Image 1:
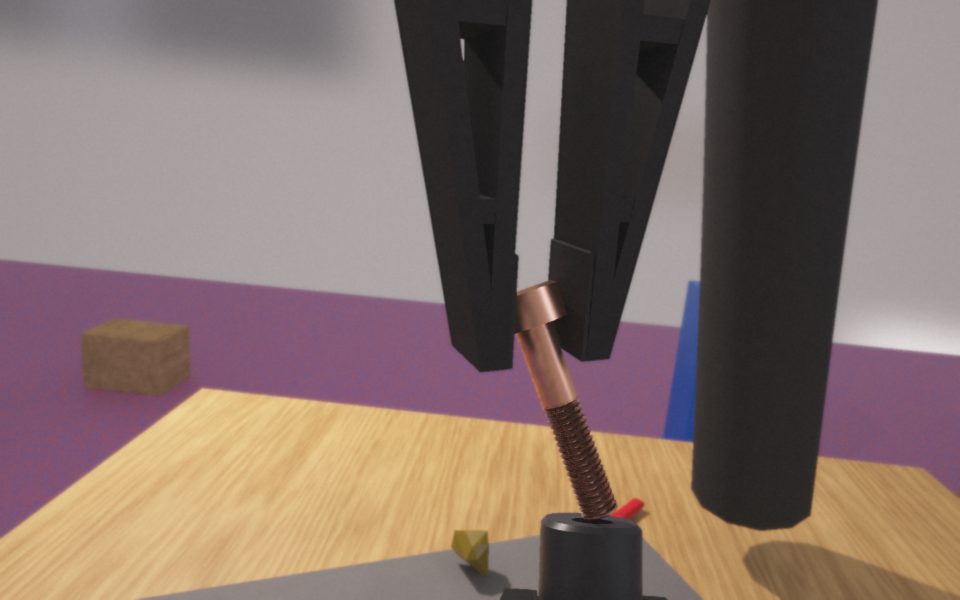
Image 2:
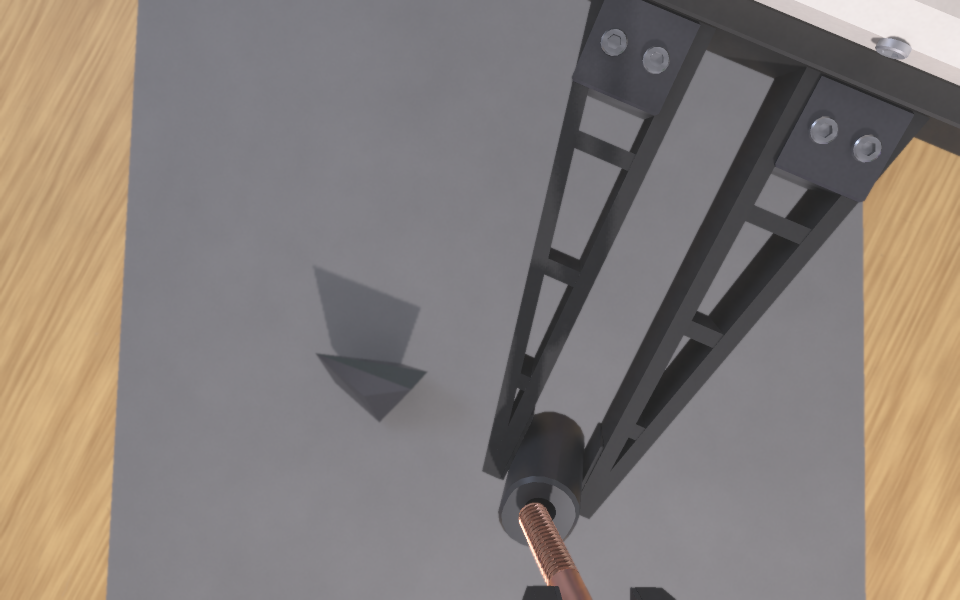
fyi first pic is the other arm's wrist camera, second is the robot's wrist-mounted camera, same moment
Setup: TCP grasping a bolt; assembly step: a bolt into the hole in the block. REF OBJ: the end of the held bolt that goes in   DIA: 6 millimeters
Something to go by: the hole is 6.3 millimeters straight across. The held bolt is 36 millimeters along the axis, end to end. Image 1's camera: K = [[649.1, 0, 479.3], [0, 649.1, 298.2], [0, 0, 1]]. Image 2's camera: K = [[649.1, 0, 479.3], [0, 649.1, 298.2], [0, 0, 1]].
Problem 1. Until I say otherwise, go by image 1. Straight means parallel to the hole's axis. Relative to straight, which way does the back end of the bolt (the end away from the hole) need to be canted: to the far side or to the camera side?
Far side
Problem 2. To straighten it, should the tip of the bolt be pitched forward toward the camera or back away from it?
The tip should be pitched forward toward the camera.
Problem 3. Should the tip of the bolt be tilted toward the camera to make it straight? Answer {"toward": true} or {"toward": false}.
{"toward": true}
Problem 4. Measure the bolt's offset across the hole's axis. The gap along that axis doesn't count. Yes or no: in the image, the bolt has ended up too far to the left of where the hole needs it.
No
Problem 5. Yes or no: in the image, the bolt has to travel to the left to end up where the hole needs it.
Yes
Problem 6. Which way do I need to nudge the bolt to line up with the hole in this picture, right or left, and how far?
Left, 1 mm
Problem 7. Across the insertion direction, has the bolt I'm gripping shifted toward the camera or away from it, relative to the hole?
It has shifted away from the camera.
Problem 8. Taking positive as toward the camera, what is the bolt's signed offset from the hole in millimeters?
-1 mm
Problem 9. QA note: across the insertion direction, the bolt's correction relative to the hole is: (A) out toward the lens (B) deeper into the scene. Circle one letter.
A
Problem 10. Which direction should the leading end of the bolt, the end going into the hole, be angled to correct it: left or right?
left
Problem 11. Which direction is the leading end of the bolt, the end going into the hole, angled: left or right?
right
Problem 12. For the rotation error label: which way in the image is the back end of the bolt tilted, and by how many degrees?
Left, 20°
